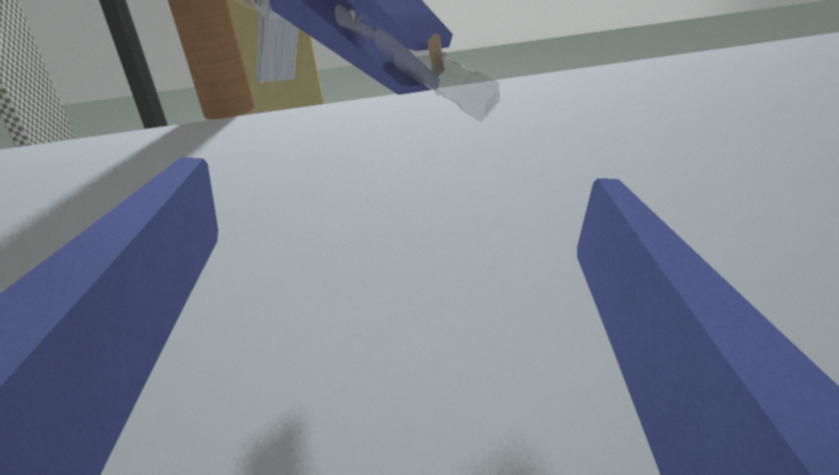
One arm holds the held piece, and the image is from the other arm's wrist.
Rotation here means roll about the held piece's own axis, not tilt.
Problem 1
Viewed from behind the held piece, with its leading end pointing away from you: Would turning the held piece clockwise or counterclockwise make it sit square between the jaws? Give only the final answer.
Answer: Counterclockwise
